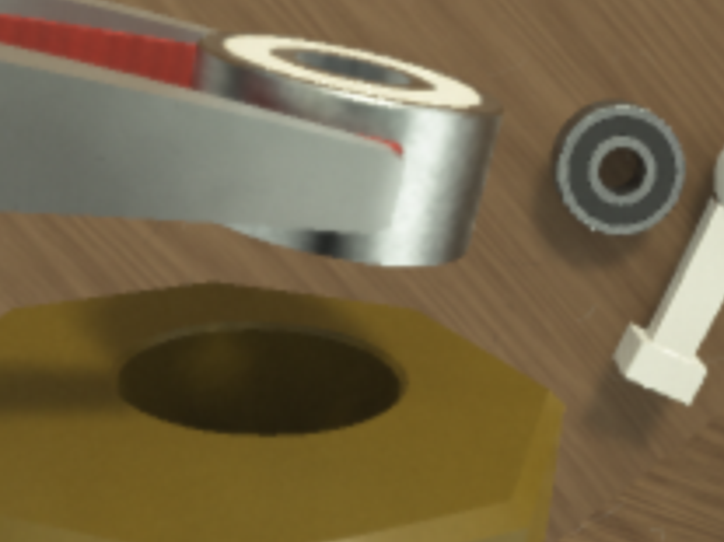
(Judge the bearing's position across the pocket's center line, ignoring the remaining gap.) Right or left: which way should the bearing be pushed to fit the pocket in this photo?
It should be pushed to the left.

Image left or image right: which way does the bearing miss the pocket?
Image right

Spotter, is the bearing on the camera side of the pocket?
Yes

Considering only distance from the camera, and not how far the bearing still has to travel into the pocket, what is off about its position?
It is too close to the camera

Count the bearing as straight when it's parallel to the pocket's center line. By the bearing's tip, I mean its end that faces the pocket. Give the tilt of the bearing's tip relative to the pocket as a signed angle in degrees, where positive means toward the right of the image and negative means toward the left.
-10.0°
